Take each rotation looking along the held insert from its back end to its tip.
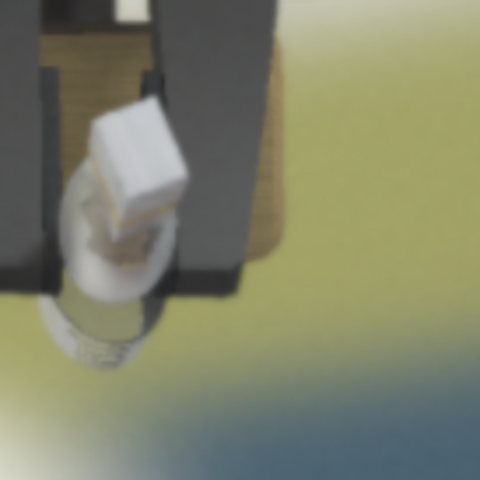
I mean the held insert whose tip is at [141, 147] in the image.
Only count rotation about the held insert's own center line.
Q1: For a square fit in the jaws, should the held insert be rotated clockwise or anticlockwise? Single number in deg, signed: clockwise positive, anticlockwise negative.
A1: -23
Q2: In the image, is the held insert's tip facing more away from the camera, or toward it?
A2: toward
